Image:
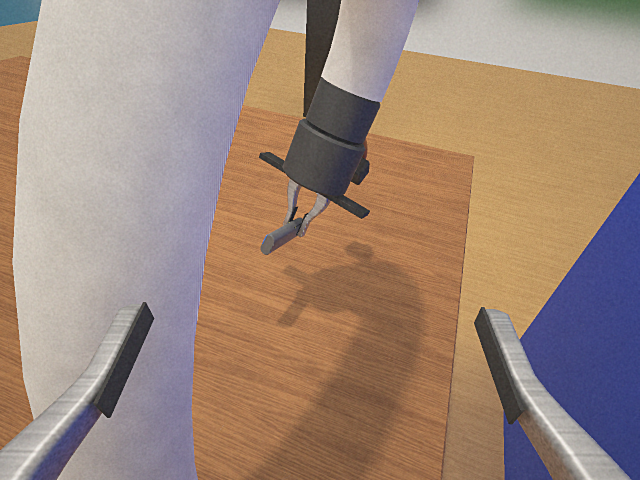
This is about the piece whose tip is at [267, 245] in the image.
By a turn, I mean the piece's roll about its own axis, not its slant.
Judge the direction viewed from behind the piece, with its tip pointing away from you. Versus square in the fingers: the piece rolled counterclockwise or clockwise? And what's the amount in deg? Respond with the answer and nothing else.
Counterclockwise, 7.5°

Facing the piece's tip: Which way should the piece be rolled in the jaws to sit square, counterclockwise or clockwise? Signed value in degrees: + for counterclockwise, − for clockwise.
7.5

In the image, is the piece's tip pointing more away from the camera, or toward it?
Toward

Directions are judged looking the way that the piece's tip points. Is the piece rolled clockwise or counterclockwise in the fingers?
Counterclockwise

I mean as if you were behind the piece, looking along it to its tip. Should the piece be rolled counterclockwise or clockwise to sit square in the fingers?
Clockwise
